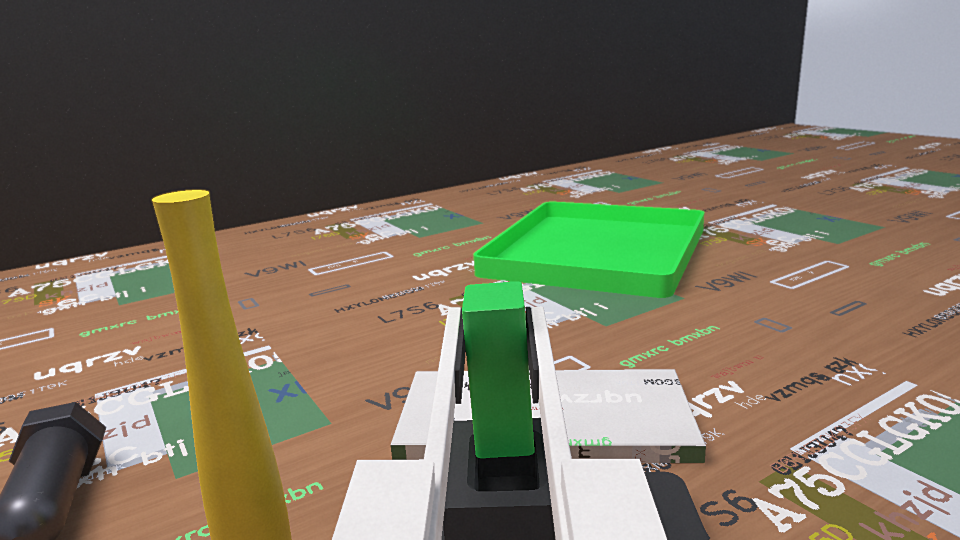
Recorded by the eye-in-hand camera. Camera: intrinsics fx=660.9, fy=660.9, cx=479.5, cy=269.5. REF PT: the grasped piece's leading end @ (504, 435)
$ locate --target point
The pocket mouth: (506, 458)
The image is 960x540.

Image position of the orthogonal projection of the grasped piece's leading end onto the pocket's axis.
(506, 455)
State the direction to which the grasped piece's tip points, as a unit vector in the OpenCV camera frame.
[0.08, 0.96, 0.28]
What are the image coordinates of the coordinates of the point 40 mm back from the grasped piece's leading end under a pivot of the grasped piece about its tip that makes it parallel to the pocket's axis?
(499, 317)
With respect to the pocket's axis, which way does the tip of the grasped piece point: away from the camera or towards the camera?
Towards
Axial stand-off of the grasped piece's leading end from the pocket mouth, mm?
1.1 mm
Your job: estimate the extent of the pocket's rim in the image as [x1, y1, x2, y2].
[473, 432, 540, 487]
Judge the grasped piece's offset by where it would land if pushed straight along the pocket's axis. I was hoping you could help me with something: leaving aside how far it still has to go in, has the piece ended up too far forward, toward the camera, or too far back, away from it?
back
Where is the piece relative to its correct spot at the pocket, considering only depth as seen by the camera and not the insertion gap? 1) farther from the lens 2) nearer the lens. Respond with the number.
1
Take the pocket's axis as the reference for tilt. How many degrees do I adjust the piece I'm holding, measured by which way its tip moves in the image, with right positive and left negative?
-2°
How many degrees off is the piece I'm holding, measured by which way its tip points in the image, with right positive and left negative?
2°
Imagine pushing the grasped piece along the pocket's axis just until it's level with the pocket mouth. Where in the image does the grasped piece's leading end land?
(504, 438)
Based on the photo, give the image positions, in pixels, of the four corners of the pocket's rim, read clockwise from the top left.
(475, 434), (534, 432), (540, 485), (473, 487)
